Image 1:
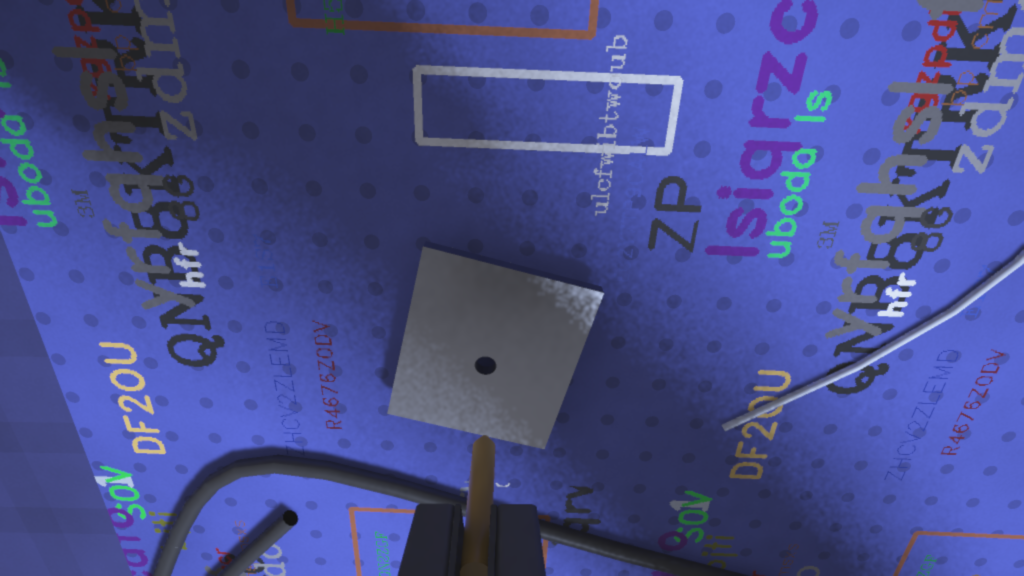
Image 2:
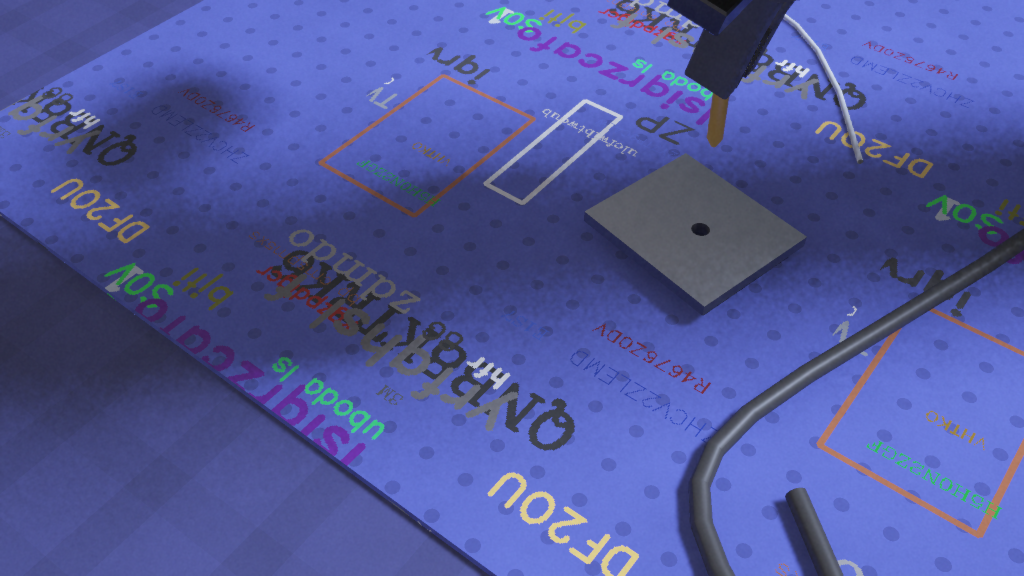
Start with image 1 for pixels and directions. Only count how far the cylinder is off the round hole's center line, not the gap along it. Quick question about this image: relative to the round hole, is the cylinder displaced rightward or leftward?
It's displaced rightward.
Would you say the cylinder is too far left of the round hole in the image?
No
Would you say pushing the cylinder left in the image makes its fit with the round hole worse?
No
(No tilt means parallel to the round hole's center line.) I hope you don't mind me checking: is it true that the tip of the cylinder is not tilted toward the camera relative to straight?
Yes
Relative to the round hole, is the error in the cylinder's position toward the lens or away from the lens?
Toward the lens
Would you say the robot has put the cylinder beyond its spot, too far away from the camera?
No
